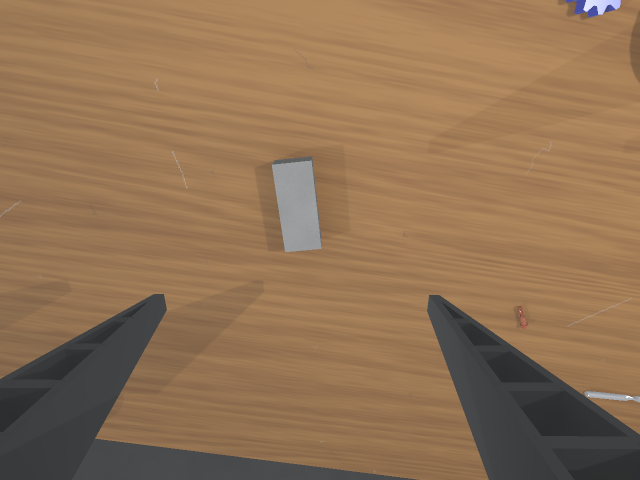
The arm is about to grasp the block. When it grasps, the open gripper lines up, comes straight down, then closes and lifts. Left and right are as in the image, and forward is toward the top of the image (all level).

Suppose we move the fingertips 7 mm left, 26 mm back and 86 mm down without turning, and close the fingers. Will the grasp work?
No.

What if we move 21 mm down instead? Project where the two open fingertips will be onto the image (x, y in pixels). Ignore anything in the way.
[184, 276] and [415, 276]

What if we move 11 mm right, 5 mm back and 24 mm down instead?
[213, 282] and [438, 283]

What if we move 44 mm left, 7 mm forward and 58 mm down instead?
[123, 230] and [314, 231]

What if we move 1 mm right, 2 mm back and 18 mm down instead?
[185, 283] and [418, 284]

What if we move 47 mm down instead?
[203, 251] and [403, 252]

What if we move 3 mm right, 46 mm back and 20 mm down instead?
[202, 362] and [412, 363]

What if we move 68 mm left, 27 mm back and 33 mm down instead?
[63, 312] and [265, 313]
